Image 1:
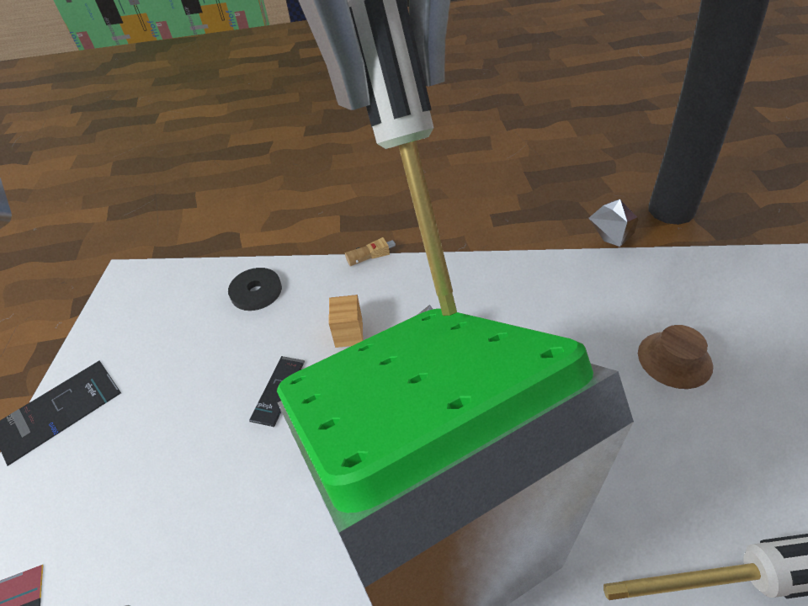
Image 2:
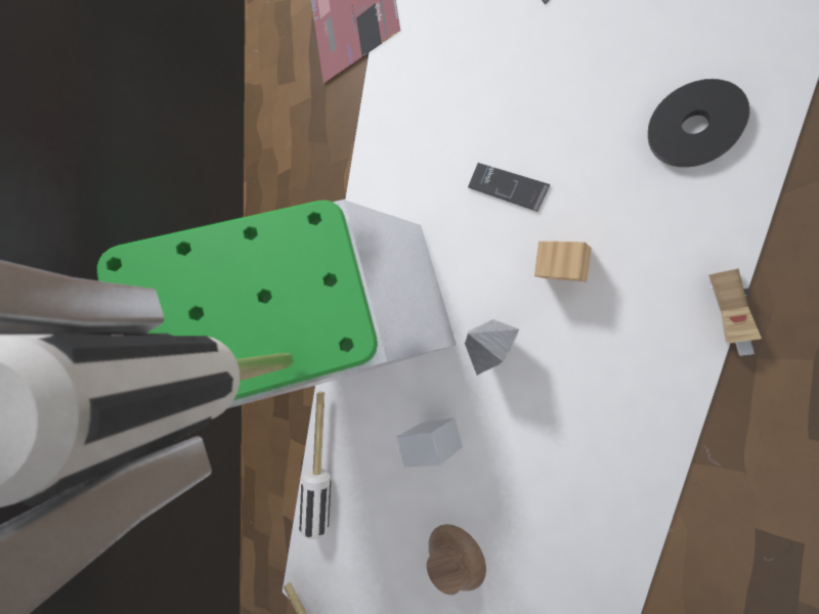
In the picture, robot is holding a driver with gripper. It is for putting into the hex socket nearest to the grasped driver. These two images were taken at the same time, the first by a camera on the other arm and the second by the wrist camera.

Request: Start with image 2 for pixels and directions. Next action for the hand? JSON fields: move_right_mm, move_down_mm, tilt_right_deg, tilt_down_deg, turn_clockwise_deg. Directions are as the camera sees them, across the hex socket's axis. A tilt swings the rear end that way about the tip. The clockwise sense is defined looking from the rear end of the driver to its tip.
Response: {"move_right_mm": -5.1, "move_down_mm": 1.3, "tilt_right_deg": 3, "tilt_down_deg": -6, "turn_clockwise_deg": 4}
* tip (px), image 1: (449, 313)
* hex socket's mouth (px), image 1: (458, 325)
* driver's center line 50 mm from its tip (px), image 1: (423, 208)
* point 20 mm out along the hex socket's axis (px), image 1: (443, 285)
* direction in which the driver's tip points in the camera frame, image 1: [0.26, 0.93, 0.26]
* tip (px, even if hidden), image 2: (286, 360)
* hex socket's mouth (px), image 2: (279, 362)
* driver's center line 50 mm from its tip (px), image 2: (243, 368)
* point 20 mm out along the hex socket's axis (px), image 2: (267, 361)
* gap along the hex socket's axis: 6 mm
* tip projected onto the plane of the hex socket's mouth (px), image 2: (289, 360)
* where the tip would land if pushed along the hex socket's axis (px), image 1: (454, 324)
